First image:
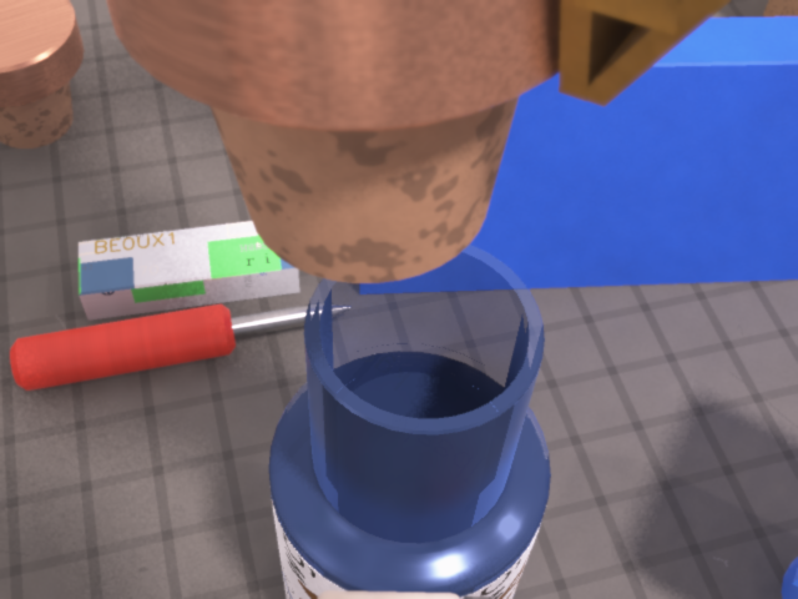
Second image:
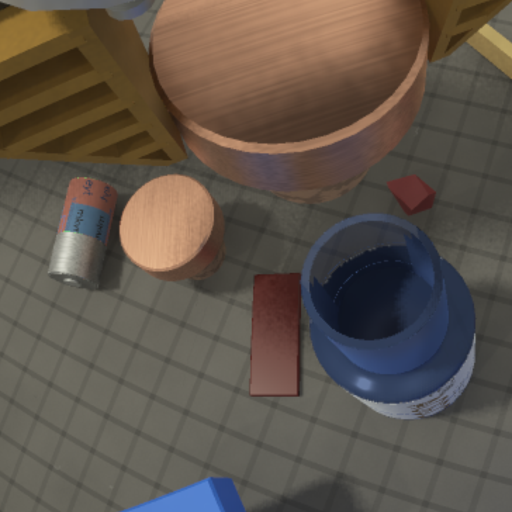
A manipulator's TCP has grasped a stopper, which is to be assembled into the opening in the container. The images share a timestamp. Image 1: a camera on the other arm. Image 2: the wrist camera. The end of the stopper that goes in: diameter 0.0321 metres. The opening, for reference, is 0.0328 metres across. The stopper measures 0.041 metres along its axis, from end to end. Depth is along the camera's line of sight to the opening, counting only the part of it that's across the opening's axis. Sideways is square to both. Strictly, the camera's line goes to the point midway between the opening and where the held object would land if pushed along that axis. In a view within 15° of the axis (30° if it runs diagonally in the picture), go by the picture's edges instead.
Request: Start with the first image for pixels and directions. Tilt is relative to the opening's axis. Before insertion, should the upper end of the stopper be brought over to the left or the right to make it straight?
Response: right

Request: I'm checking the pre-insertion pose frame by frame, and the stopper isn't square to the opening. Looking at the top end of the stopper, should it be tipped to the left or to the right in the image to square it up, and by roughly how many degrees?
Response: To the right, about 3°

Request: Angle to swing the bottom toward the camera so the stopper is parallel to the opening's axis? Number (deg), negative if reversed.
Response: -6

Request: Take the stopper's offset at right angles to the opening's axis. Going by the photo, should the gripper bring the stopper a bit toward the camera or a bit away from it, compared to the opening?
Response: A bit away from the camera, 14.0 mm.

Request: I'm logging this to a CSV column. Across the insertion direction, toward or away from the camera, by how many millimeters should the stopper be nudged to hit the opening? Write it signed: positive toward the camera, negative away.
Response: -14.0

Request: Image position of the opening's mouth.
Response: (424, 326)

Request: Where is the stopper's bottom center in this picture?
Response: (368, 196)

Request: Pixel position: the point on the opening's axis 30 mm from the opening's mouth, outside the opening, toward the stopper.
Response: (438, 197)

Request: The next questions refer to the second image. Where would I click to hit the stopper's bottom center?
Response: (312, 145)

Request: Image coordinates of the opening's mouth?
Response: (370, 278)

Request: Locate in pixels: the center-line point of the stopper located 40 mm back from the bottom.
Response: (285, 25)

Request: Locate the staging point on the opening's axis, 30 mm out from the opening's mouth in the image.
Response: (350, 237)

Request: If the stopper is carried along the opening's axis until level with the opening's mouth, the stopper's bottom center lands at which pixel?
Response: (349, 225)

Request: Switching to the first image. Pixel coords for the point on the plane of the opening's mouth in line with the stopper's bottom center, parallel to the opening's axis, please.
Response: (364, 400)

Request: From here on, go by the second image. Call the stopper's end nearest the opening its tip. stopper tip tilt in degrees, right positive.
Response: -6

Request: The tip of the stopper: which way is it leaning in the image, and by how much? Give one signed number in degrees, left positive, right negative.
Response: 6°

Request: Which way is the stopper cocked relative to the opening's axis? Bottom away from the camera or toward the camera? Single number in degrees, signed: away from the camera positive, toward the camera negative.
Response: 4
